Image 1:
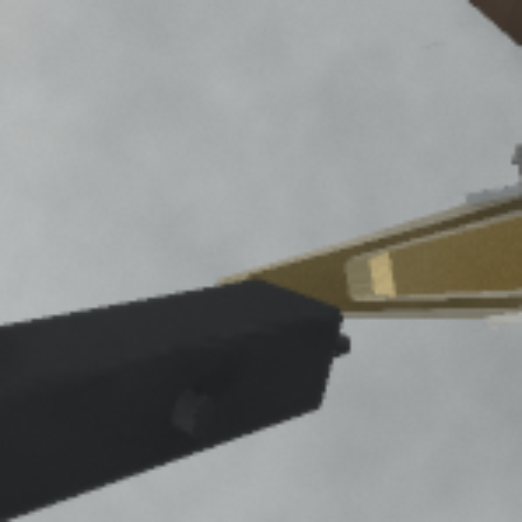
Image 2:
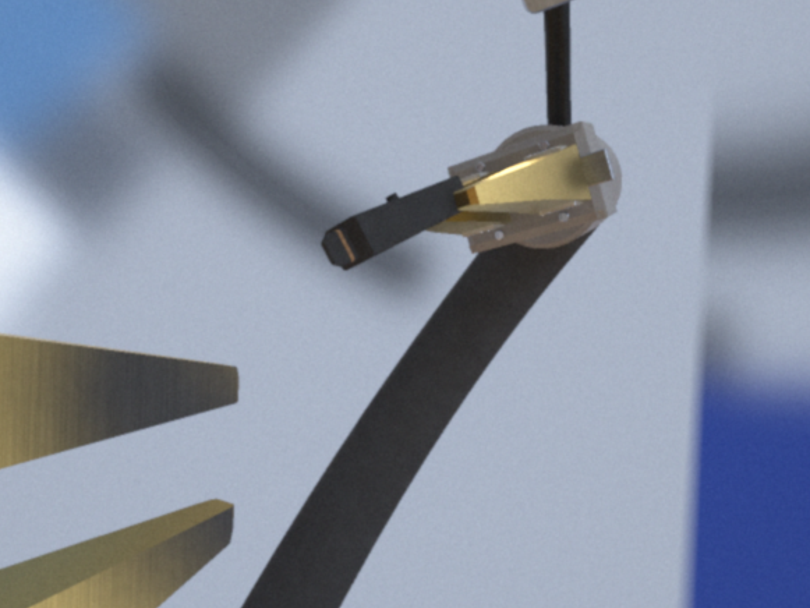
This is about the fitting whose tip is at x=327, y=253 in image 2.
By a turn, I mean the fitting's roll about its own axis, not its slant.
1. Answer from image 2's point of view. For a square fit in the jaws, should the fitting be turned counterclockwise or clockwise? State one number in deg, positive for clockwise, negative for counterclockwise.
10
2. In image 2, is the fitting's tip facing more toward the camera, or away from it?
toward
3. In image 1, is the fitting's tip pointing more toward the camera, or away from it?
away
